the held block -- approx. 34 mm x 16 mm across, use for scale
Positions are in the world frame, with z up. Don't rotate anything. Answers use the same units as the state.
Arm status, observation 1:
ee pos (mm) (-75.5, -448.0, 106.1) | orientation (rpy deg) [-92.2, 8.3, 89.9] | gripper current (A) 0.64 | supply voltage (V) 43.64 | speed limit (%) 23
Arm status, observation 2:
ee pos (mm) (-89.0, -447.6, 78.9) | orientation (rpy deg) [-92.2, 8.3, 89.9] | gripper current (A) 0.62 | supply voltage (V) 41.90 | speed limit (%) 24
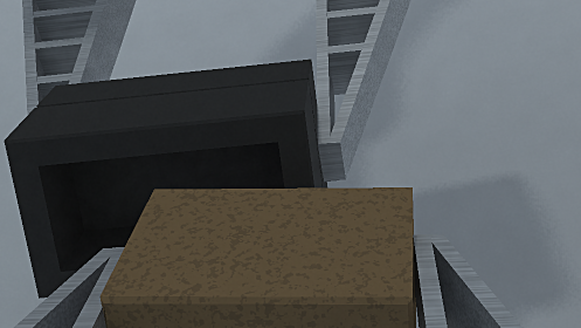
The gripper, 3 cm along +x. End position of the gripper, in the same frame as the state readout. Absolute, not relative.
(-59.0, -447.6, 78.9)
